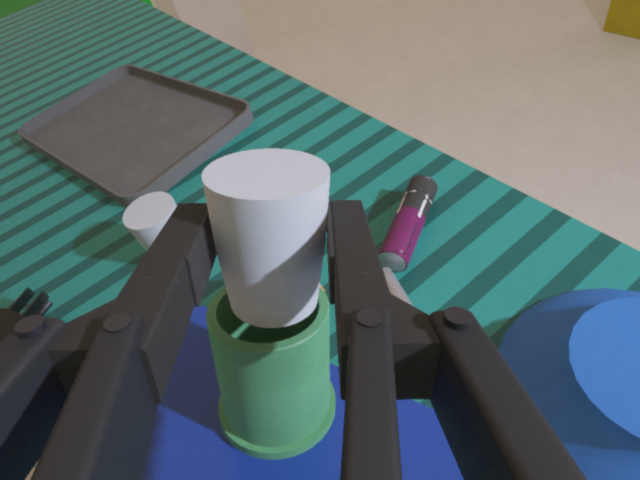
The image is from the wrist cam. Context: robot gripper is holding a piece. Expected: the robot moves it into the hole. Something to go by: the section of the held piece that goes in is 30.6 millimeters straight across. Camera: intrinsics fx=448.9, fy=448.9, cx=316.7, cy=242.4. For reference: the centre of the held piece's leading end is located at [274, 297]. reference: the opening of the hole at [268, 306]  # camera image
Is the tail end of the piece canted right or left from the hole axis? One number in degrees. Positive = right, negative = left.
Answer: 1
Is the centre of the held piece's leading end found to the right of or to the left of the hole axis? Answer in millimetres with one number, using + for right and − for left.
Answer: 2.1
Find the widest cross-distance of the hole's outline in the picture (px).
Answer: 104 px
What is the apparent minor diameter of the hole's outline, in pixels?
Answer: 66 px
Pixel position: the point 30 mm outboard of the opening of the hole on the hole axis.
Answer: [259, 219]
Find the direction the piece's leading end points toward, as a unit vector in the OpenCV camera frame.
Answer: [0.00, 0.84, 0.53]
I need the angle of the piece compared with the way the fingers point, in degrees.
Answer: 90°
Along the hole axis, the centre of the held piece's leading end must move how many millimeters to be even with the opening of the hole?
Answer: 1.9 mm
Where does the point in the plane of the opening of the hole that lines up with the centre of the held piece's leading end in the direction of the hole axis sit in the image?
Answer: [274, 302]
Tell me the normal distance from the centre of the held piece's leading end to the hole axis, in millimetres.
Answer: 2.6 mm
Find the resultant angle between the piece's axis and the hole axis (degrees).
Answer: 1°
